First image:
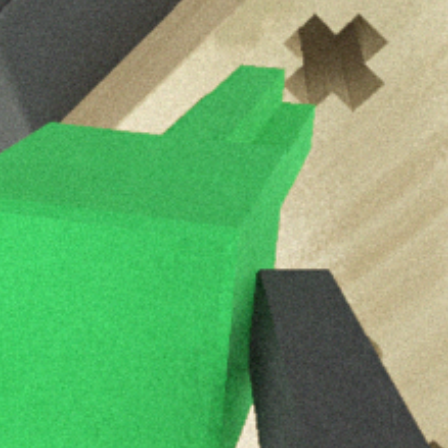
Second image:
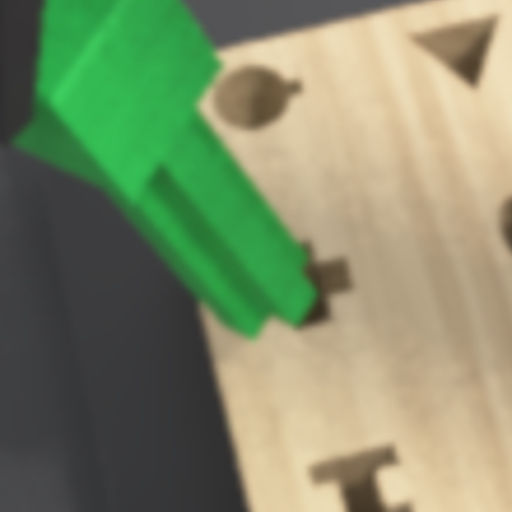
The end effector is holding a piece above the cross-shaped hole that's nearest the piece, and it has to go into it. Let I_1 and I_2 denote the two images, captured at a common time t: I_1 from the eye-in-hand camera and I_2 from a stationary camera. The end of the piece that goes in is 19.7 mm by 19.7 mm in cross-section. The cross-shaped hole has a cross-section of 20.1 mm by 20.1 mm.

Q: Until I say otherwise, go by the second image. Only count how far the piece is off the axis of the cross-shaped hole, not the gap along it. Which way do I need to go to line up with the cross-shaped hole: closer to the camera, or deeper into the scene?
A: Deeper into the scene.

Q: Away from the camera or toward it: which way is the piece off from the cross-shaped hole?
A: toward

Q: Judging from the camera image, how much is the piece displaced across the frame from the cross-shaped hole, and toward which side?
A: 7.3 mm toward the left

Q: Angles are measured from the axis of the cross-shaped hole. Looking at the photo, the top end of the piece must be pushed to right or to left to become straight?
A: right

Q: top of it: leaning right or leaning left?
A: left

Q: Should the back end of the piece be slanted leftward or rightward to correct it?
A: It should be slanted rightward.
